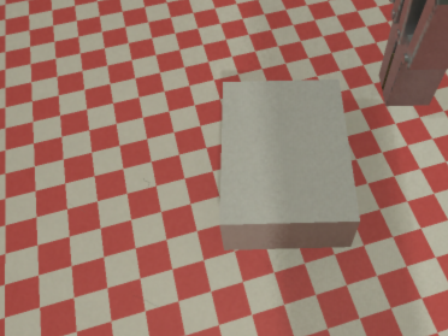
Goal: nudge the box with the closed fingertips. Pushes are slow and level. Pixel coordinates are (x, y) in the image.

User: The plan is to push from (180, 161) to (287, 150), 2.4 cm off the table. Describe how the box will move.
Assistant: It slides along with almost no turn.

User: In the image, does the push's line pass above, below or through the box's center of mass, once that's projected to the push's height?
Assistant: Through it

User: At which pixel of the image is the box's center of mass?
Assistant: (284, 161)

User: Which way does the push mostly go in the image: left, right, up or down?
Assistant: right
